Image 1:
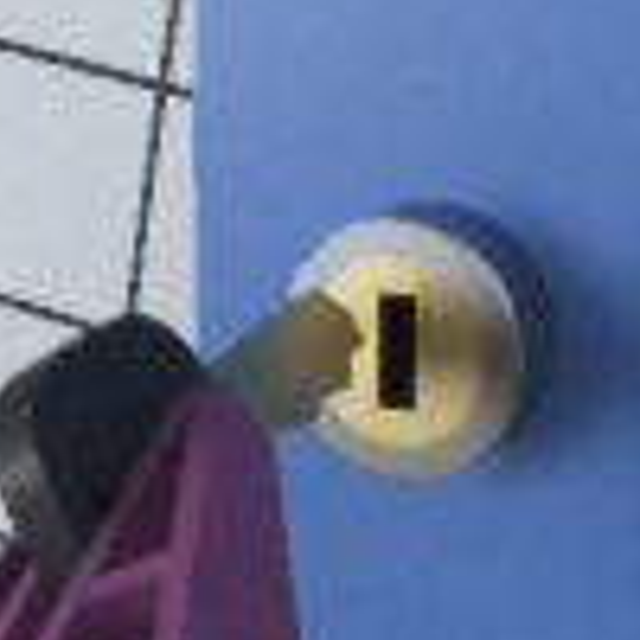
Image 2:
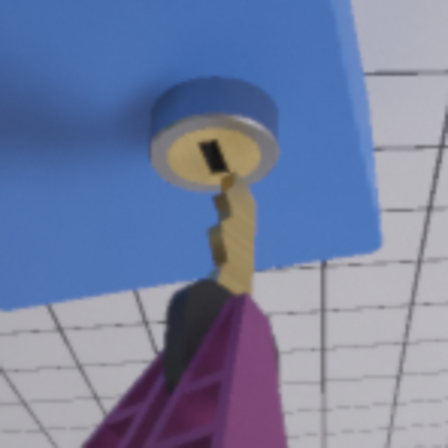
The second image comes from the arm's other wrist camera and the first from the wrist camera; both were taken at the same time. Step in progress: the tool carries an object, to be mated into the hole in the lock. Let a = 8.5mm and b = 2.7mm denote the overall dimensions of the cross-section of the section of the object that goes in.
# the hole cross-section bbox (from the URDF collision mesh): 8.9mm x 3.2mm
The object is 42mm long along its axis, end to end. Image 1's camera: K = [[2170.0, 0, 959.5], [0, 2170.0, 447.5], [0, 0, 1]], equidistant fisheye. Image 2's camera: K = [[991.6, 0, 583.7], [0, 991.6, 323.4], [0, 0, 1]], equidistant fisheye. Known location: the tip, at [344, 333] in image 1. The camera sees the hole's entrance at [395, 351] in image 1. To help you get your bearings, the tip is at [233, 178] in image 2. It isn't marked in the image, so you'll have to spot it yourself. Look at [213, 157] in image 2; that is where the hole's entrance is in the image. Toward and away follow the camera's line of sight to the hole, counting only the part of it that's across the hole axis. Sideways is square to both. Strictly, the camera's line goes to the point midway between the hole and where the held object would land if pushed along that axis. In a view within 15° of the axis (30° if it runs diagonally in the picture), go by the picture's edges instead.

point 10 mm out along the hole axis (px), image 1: [335, 383]
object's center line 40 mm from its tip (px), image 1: [70, 547]
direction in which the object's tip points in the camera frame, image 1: [0.15, -0.35, 0.92]
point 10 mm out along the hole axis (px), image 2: [213, 212]
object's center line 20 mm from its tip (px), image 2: [226, 289]
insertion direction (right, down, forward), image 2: [-0.19, -0.90, 0.40]
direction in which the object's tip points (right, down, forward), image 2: [-0.15, -0.86, 0.49]
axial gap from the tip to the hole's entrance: 3.3 mm
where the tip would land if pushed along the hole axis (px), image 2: [233, 161]
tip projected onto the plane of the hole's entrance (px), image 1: [364, 323]
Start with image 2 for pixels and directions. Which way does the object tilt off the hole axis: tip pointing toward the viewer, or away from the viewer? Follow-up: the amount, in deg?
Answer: away, 4°
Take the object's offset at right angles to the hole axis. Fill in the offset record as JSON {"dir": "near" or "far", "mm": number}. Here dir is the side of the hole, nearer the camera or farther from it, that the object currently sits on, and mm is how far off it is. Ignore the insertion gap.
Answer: {"dir": "far", "mm": 1.2}
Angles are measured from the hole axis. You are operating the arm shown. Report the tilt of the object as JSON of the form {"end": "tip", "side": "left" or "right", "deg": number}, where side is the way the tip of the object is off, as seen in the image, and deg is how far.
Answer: {"end": "tip", "side": "right", "deg": 4}
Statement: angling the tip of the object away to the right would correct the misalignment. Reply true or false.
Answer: false
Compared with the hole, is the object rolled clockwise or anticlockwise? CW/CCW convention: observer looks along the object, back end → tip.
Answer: anticlockwise
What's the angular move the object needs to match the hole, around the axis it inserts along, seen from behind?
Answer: 26 degrees clockwise
